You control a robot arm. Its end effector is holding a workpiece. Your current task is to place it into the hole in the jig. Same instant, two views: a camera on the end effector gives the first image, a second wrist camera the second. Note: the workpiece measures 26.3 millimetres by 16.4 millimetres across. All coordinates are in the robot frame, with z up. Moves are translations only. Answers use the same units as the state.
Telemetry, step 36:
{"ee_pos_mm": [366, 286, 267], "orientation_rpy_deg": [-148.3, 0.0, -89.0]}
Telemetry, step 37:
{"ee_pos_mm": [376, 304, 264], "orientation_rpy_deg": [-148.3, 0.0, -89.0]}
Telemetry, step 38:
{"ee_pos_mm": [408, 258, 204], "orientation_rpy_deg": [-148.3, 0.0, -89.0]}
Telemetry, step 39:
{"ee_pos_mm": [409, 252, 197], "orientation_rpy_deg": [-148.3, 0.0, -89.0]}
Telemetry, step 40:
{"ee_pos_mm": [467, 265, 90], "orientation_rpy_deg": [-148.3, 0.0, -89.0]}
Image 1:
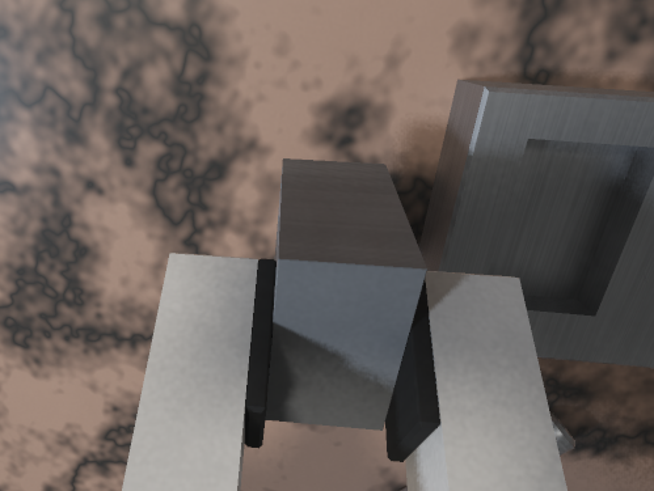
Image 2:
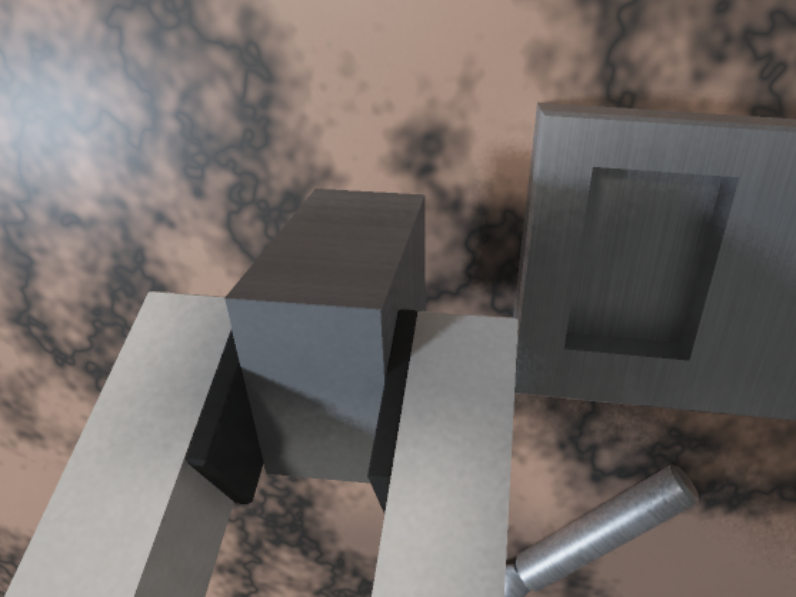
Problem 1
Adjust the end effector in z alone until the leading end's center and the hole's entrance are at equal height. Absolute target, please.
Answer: [467, 265, 82]
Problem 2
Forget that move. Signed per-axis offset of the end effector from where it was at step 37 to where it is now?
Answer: [91, -39, -174]
